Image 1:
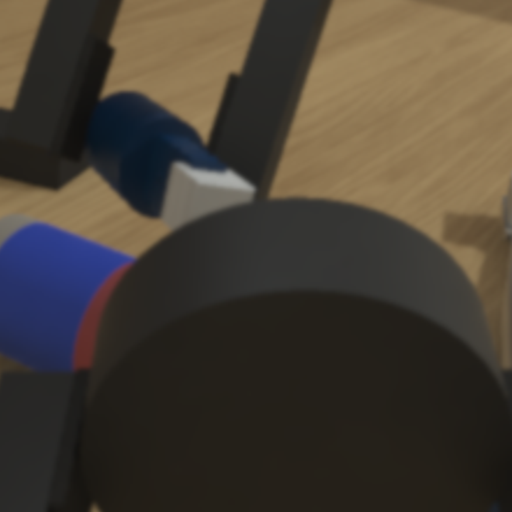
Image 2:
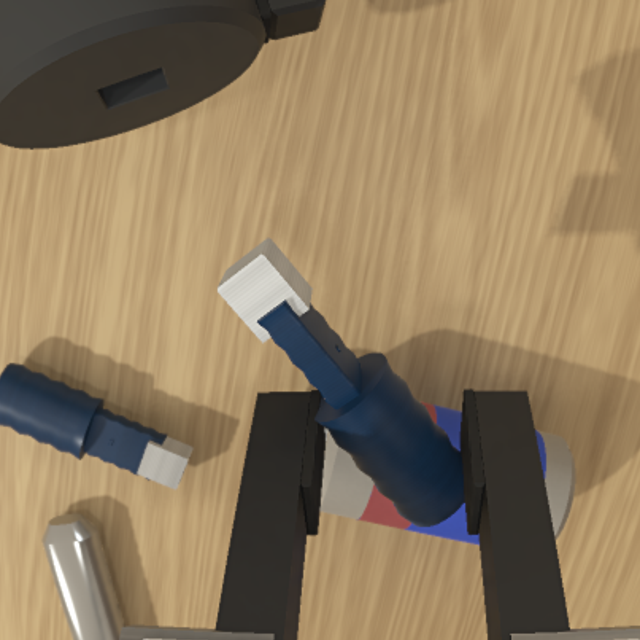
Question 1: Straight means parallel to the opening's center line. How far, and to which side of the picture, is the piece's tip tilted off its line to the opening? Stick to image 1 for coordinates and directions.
22° to the right

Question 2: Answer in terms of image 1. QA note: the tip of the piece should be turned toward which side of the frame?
Left

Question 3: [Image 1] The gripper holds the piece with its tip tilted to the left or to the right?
The tip is tilted to the right.

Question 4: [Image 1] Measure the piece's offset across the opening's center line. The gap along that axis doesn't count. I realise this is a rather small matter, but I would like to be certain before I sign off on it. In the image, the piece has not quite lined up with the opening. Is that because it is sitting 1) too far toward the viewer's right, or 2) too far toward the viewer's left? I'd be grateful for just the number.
2

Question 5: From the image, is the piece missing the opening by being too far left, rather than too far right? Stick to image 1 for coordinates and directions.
Yes

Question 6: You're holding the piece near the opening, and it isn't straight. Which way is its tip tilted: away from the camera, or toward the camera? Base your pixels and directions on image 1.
toward
